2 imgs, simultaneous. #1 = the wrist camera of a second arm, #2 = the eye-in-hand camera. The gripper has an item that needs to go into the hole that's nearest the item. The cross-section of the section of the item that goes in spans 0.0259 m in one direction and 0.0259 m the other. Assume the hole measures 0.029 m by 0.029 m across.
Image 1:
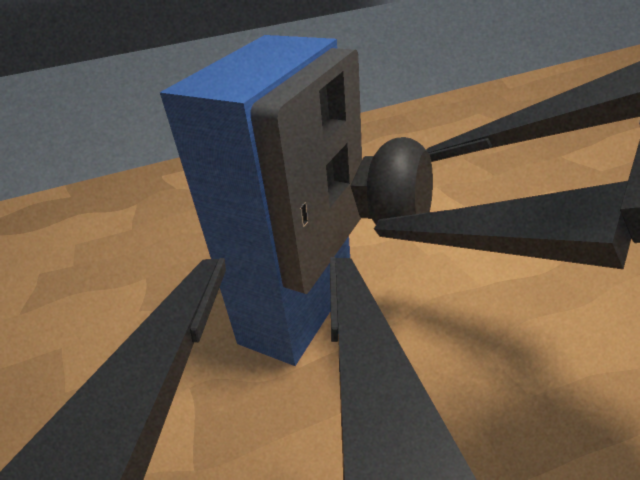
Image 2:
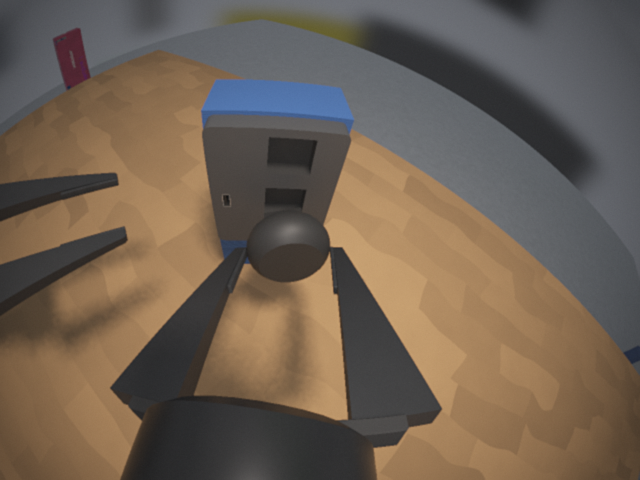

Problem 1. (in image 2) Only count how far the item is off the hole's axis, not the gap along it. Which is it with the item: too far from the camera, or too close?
Too far from the camera, 5 mm.
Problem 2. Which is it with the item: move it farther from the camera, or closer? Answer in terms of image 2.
Move it closer to the camera, 5 mm.
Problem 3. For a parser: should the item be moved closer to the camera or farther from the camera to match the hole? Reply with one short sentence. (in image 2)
It should be moved closer to the camera.
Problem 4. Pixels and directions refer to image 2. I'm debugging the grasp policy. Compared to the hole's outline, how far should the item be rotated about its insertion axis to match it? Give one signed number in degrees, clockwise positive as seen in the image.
11°
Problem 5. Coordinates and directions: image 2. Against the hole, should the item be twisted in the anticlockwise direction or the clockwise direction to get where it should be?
clockwise
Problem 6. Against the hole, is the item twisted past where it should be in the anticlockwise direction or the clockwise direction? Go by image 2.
anticlockwise
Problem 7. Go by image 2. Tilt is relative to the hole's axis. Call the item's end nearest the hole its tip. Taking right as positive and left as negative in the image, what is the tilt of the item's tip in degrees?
-5°
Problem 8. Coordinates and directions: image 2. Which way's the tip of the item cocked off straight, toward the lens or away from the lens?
Away
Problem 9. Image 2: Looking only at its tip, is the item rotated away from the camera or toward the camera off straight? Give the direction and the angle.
Away from the camera, 7°
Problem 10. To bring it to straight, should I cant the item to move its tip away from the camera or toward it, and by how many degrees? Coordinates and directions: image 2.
Tip toward the camera, 7°
